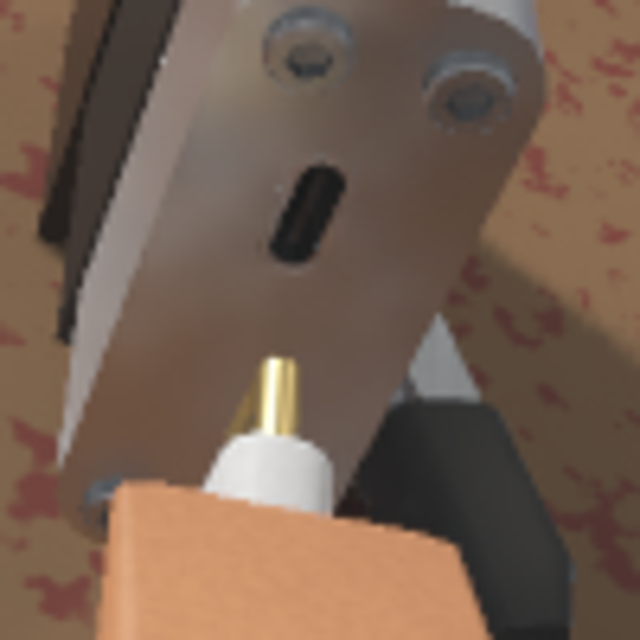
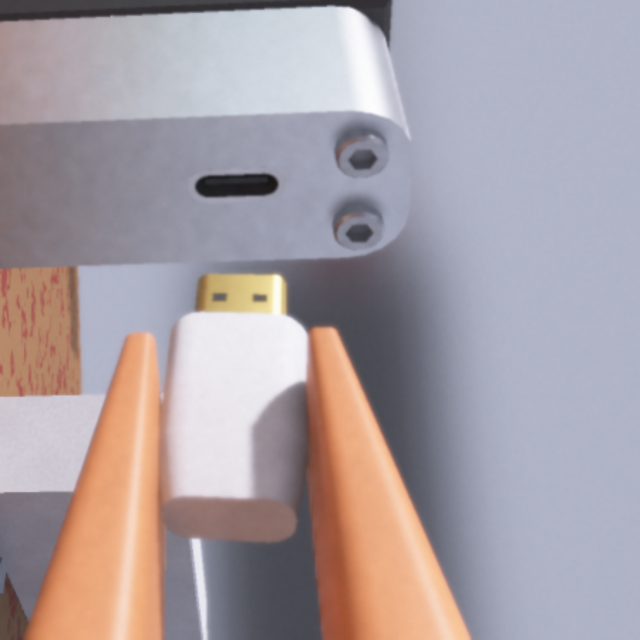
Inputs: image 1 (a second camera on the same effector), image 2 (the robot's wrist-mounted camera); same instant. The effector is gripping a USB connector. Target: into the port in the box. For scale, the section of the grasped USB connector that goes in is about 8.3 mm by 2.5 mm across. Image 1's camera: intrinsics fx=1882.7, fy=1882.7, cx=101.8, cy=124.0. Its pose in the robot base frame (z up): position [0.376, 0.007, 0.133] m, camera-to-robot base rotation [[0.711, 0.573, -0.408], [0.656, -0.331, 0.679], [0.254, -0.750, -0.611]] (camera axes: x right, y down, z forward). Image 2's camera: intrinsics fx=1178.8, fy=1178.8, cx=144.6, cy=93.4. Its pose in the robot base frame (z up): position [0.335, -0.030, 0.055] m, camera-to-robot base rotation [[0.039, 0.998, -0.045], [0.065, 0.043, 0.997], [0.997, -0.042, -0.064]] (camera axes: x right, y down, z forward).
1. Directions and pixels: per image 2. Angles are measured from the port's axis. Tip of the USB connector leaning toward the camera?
No

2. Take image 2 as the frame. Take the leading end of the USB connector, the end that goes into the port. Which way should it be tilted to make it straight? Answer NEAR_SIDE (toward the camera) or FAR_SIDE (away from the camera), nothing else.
NEAR_SIDE

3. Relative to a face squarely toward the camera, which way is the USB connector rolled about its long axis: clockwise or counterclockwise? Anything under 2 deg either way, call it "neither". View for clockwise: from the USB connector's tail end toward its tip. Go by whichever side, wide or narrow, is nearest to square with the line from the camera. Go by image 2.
counterclockwise

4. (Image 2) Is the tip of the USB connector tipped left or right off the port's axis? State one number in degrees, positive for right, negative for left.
4

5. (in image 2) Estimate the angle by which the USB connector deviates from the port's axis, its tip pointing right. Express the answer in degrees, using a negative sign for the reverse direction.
4

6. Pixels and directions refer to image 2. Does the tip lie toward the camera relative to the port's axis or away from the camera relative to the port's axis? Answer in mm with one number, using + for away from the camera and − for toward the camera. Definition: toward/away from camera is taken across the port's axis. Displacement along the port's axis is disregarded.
-2.7

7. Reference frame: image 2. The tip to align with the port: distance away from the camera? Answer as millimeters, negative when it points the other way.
2.7
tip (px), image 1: (264, 400)
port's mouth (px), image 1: (307, 215)
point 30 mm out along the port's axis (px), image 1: (313, 585)
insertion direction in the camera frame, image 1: [0.07, -0.61, 0.79]
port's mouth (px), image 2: (236, 185)
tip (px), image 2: (241, 282)
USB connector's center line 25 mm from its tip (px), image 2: (229, 509)
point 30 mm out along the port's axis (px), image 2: (249, 409)
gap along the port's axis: 17.4 mm
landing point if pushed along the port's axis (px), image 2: (235, 165)
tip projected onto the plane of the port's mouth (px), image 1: (266, 206)

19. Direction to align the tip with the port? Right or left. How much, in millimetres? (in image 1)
right, 2.6 mm

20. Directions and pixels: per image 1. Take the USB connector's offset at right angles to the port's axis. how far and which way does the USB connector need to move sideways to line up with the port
2.6 mm right
